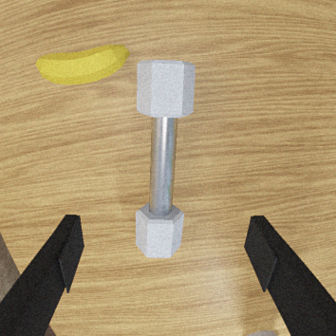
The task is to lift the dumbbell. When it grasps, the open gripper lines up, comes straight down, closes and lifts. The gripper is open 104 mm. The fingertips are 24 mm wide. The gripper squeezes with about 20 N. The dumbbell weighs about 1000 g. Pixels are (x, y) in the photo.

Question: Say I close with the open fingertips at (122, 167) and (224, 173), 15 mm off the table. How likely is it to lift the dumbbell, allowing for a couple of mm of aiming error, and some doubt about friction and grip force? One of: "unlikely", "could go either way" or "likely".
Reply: likely
